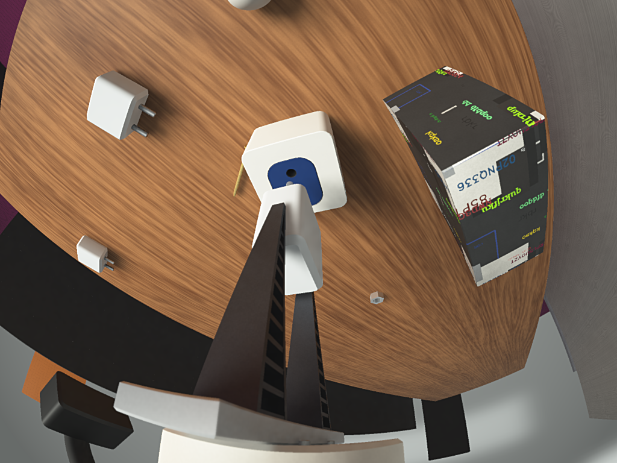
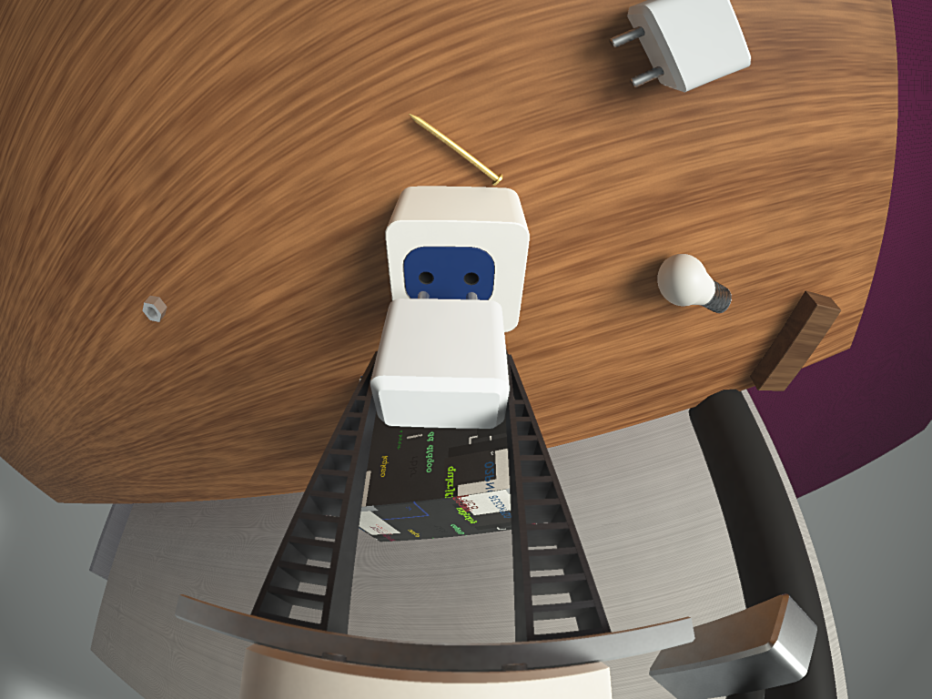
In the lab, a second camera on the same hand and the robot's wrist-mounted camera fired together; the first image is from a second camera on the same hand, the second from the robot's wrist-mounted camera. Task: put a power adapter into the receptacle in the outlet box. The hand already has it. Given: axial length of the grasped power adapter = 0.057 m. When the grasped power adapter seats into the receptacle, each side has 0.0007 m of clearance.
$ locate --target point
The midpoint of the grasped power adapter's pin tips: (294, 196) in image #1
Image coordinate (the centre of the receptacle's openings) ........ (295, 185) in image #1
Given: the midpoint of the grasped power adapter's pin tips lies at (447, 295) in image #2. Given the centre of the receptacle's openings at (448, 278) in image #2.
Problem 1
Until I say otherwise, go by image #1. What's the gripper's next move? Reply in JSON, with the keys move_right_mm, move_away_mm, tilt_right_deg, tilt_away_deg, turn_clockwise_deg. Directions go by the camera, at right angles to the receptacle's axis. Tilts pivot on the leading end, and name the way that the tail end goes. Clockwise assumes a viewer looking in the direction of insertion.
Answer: {"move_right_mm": 0.0, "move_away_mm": 0.0, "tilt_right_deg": 0, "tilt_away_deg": 0, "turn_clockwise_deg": 0}
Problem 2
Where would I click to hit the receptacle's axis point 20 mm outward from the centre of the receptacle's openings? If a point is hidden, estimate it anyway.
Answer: (294, 204)
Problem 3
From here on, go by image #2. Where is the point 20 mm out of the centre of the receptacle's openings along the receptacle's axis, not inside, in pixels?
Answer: (446, 307)
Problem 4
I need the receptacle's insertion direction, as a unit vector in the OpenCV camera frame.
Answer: [0.01, -0.69, 0.72]
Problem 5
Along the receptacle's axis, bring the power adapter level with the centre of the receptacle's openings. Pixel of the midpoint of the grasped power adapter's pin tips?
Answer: (448, 278)
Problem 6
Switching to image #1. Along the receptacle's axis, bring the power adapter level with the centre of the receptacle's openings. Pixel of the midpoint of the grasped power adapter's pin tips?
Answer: (295, 185)
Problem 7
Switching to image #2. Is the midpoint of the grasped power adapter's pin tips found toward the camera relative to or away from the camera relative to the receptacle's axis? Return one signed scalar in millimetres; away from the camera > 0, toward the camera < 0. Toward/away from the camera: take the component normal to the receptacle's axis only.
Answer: 0.0
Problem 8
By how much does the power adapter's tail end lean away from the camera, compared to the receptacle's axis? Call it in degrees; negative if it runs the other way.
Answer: 0
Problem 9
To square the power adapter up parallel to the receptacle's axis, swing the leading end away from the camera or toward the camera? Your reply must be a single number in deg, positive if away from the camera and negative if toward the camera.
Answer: 0
